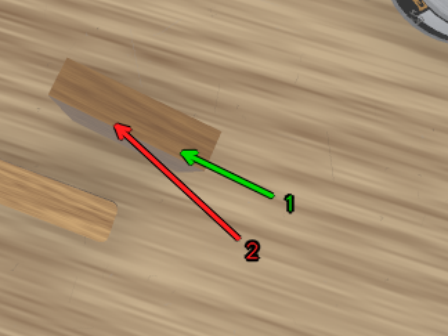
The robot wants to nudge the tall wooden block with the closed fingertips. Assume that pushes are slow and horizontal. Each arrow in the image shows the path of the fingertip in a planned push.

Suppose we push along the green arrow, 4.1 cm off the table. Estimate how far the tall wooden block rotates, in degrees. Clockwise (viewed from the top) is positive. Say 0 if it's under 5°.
0
